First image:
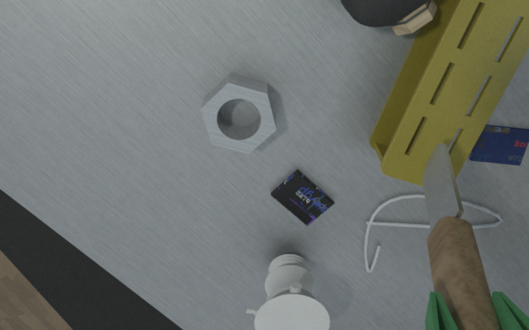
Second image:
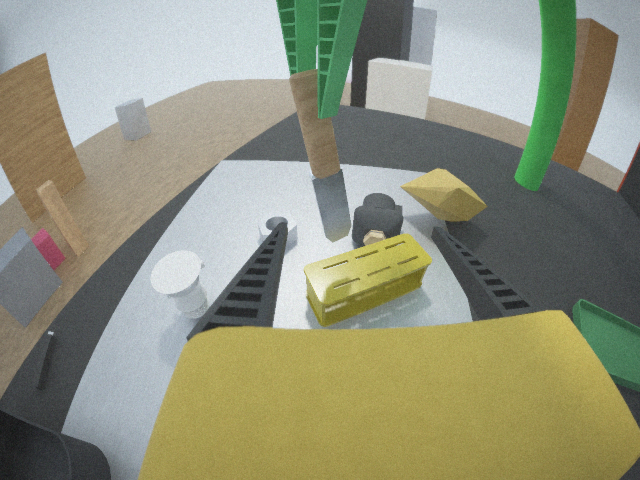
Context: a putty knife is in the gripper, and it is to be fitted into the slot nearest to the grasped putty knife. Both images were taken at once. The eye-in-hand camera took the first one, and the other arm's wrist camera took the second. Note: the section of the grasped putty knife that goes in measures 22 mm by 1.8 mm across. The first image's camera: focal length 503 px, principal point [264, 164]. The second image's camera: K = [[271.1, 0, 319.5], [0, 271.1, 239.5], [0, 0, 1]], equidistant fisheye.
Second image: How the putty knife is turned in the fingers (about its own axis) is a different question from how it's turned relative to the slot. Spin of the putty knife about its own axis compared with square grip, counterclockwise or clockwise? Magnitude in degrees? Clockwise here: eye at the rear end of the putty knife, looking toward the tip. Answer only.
clockwise, 14 deg

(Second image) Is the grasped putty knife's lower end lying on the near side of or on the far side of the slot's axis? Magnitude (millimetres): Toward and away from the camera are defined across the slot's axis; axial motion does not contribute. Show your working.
The second image: tip at [340, 238], slot at [335, 264]
The first image: tip at [432, 154], slot at [415, 136]
Let g be the gap along the axis, d the offset away from the second image's camera, and s the offset to the right in the second image
s ≈ 2.0 mm
In the second image it looks 20.1 mm out along the axis: 0.66 g + 0.75 d = 20.1
In the first image it looks 11.4 mm out along the axis: 0.47 g - 0.87 d - 0.11 s = 11.4
Solving: g = 28.3 mm, d = 1.9 mm
Answer: far side, 1.9 mm

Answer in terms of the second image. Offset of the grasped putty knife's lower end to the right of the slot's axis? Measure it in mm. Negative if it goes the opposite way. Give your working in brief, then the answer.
Tip at [340, 238], slot at [335, 264]
Gap along the axis ≈ 28.2 mm
Pushed straight in, it lands at [338, 263]
Its miss has a component of 2.3 px right
Scale that way ≈ 1.19 px/mm
Offset = 2.3 / 1.19 = 1.9 mm
Answer: 1.9

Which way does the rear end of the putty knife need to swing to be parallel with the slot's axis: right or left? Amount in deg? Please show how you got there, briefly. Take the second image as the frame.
Tip at [340, 238]
50 mm back along its center line: [328, 182]
If it were straight, that would be at [343, 183]
The difference has a component of 15.1 px left
At about 1.52 px/mm, that's 15.1 / 1.52 = 9.9 mm
Its rear end leans asin(9.9 / 50) = 11° that way, so its tip points right
Answer: right, 11 deg

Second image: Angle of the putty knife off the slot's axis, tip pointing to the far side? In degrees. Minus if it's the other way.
-1

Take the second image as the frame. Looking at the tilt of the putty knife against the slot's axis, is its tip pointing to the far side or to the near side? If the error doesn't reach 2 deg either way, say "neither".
neither
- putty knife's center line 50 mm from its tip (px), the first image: [445, 220]
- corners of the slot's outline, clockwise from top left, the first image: [422, 116], [427, 117], [409, 155], [404, 154]
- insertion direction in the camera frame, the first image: [0.00, -0.45, 0.89]
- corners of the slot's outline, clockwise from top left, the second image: [322, 267], [347, 259], [348, 262], [323, 270]
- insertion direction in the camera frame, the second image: [0.00, 0.72, 0.69]
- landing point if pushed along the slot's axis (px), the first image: [416, 131]
